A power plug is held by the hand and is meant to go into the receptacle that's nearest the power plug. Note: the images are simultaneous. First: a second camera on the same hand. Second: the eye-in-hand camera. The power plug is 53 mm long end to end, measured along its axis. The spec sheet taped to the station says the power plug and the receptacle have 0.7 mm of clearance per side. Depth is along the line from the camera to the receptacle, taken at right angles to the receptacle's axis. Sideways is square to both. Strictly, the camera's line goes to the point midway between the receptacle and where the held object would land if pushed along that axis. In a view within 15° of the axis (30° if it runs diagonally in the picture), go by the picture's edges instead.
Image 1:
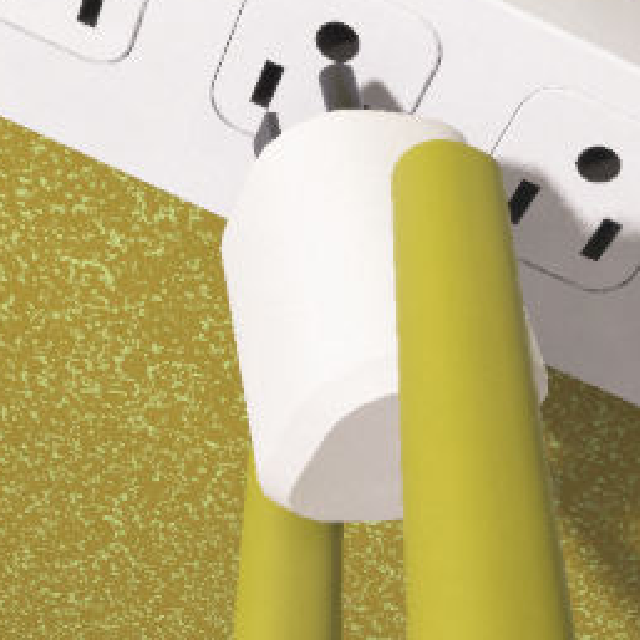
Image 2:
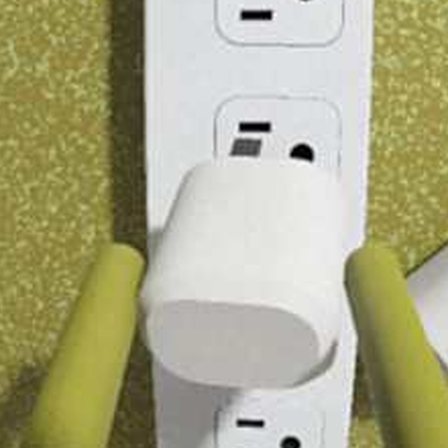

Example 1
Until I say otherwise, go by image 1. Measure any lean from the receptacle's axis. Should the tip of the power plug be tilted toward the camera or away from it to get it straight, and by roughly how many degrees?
Away from the camera, 6°
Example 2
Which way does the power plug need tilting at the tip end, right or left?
Right
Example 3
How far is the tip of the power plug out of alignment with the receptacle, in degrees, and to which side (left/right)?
27 degrees, left
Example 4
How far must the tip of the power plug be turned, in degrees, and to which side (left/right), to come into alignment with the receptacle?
27 degrees, right
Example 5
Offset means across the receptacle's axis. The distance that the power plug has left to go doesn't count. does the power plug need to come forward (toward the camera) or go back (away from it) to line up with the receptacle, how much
forward, 1 mm
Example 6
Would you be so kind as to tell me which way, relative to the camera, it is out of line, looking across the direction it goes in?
Away from the camera
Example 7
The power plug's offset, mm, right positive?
1 mm
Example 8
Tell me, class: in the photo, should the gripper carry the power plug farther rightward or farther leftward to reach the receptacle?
It should carry it farther leftward.
